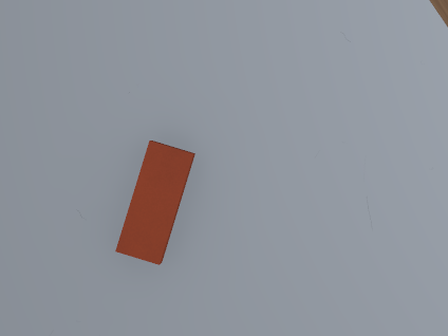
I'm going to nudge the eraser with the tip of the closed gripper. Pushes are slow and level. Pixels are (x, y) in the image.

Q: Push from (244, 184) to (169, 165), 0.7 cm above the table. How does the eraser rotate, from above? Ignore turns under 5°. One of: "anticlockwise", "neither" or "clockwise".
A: anticlockwise
